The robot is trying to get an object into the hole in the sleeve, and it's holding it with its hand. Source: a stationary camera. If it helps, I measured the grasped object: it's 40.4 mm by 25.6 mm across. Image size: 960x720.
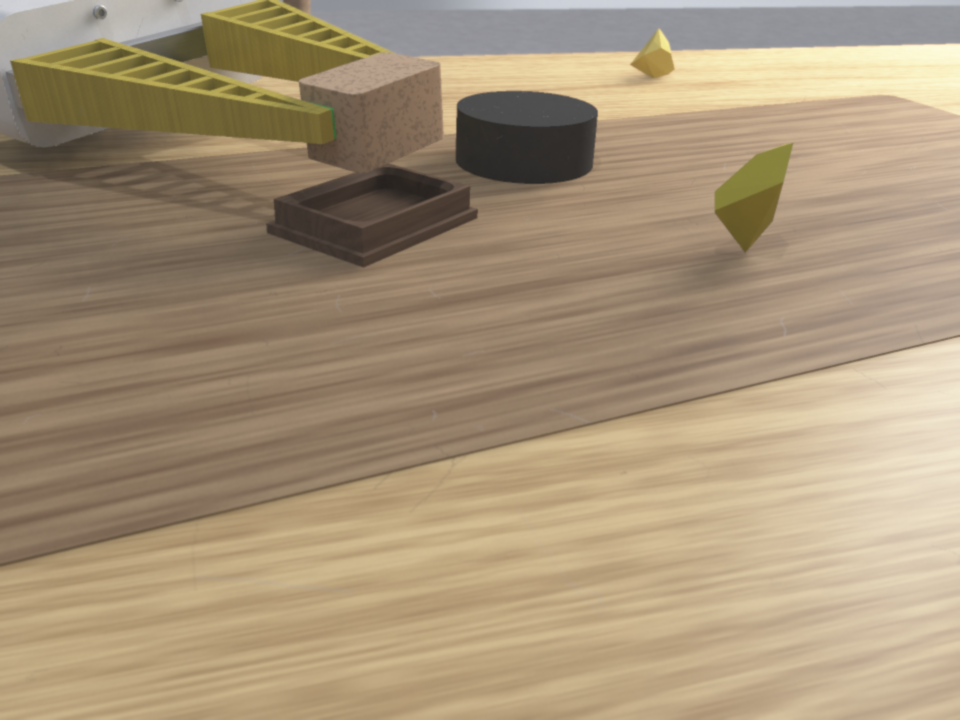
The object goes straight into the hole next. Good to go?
No. Tilt the object's upper end 4° right and 3° away from the camera, pivoting on its bottom. Move the object 6.4 mm towards the camera. Then push it straight in.
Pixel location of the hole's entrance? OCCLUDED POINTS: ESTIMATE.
x=374, y=192
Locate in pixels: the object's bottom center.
x=377, y=147
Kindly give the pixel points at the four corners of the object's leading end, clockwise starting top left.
x=304, y=157, x=390, y=122, x=447, y=137, x=362, y=174
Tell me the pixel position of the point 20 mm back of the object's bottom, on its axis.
x=372, y=85
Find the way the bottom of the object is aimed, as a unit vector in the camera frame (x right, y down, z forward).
[0.02, 0.84, 0.54]
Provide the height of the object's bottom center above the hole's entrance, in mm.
12.9 mm
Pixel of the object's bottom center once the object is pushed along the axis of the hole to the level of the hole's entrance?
x=378, y=185
